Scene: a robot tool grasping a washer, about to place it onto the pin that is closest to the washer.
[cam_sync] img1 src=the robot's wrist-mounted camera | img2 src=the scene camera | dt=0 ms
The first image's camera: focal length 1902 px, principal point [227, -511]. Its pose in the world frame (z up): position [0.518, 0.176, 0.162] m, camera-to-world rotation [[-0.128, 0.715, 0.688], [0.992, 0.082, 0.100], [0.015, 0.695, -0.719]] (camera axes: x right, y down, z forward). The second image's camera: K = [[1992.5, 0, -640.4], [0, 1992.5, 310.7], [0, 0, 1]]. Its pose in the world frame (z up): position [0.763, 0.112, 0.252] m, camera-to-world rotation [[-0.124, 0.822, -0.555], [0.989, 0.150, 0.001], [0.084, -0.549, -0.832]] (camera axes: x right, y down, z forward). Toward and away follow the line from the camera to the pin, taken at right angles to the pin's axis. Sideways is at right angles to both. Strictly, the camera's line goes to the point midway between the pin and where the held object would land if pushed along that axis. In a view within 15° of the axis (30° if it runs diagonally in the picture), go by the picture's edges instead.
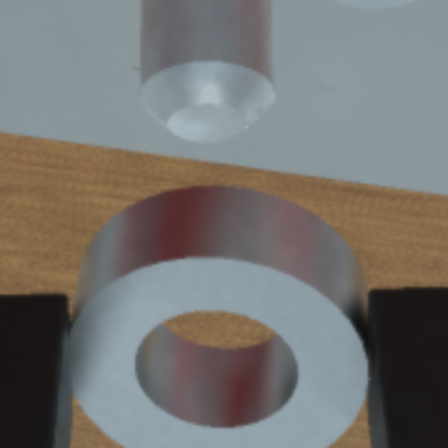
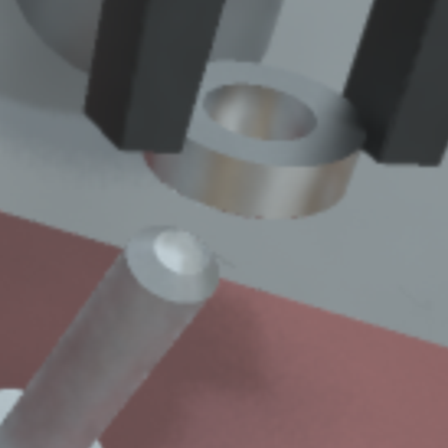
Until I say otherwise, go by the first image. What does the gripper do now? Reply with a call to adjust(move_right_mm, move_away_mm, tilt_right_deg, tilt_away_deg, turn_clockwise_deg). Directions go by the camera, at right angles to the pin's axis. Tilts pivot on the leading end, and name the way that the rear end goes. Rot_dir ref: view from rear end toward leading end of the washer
adjust(-0.9, 1.5, 4, 19, 0)
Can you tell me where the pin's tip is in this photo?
[207, 123]
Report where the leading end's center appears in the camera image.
[222, 291]
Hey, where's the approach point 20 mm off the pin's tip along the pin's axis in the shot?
[209, 429]
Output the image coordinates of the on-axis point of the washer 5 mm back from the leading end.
[217, 357]
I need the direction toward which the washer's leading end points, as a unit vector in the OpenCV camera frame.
[0.06, -0.42, 0.90]
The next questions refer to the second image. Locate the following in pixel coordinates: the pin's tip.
[181, 252]
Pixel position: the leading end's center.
[242, 165]
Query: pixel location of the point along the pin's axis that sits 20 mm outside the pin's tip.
[275, 125]
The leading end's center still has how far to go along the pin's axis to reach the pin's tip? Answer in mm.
12.2 mm
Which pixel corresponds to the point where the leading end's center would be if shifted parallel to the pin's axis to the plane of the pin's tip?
[186, 240]
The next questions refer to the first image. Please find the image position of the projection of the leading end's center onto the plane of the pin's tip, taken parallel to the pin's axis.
[220, 112]
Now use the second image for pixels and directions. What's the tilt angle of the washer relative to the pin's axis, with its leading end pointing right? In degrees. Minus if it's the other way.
+15.6
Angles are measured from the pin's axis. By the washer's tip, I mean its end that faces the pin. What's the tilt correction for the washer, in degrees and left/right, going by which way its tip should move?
15.6° left
